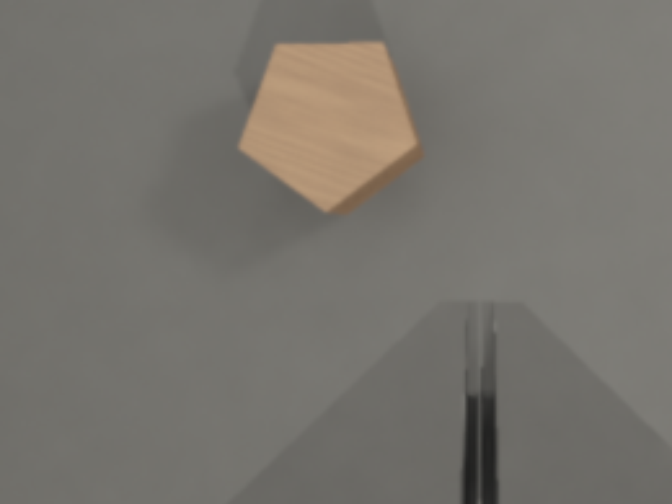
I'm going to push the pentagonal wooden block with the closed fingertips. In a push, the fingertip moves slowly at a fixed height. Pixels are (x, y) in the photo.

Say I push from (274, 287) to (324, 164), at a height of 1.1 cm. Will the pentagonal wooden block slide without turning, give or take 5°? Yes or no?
Yes
